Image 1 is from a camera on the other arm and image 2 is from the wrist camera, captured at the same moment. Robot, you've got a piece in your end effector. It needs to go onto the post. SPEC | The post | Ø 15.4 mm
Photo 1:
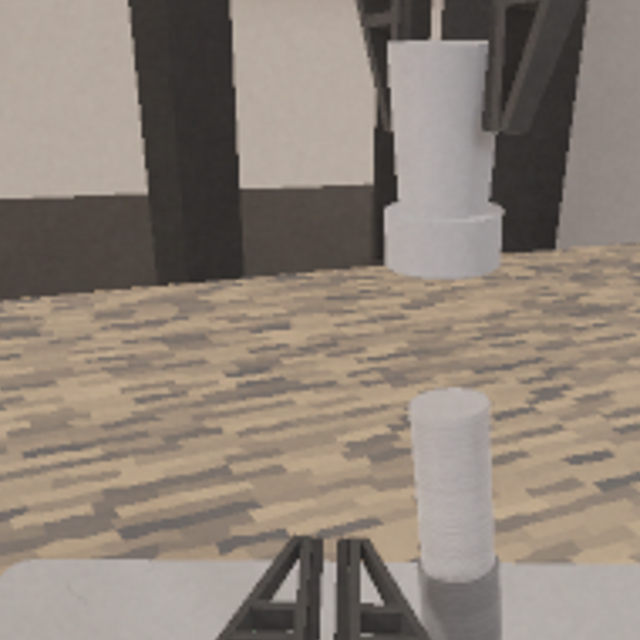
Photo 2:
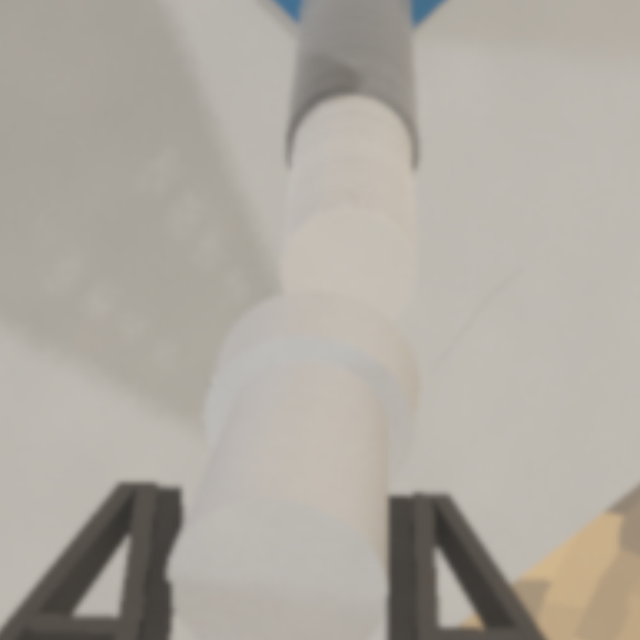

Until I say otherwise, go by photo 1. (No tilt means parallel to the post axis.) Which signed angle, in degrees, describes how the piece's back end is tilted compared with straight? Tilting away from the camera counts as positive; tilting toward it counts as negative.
-2.0°

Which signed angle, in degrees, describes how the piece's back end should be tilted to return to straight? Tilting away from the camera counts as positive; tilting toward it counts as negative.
+2.0°

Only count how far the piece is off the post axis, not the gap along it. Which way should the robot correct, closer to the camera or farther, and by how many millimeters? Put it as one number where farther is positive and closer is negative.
+3 mm

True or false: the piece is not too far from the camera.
True

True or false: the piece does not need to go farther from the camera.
False

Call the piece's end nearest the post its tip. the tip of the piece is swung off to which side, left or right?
left
